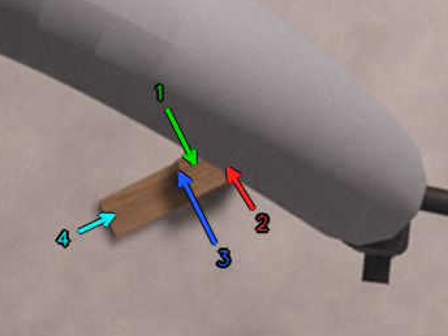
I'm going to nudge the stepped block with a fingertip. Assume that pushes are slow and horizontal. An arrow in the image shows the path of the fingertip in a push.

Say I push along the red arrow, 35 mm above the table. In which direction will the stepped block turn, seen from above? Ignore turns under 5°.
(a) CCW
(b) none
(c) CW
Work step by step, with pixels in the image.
The push goes from (252, 208) to (228, 169).
In the image, it goes mostly up.
The center of mass is at (193, 176).
The push's line passes right of the center of mass.
Pushing up, right of the center of mass, turns it counterclockwise.
Answer: a
